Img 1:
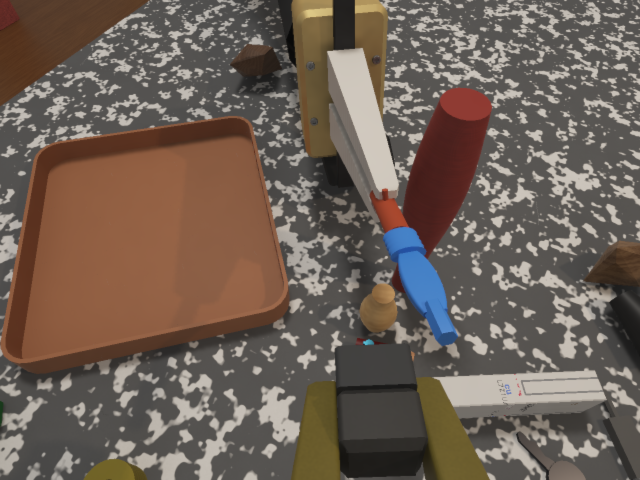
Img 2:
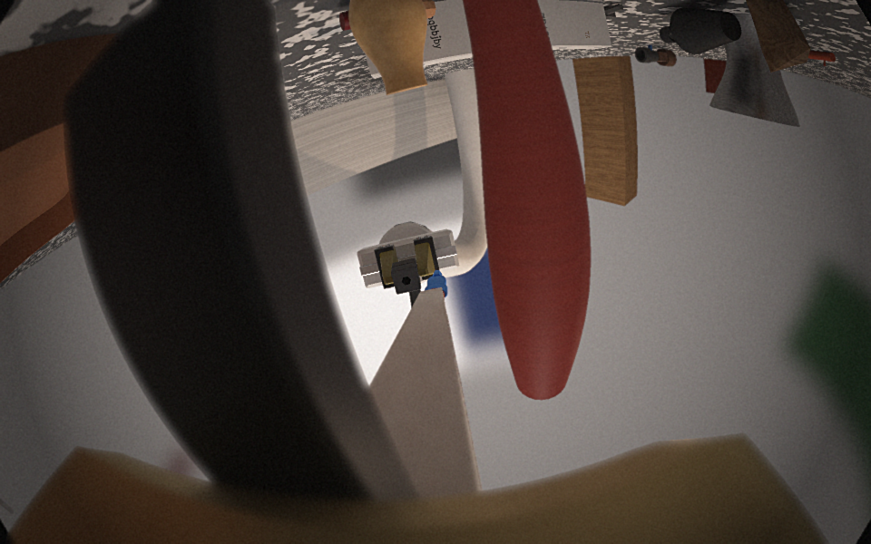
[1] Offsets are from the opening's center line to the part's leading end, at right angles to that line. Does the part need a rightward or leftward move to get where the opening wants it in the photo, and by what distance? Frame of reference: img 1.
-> Leftward, 20 mm
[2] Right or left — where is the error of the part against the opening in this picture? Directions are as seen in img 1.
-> Right
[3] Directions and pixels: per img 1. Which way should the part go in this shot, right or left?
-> It should go left.
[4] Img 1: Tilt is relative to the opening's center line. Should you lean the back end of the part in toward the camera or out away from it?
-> toward
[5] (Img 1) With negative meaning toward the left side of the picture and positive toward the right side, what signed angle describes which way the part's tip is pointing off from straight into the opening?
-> +7°
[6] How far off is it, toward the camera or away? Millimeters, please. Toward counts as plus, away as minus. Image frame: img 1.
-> -7 mm
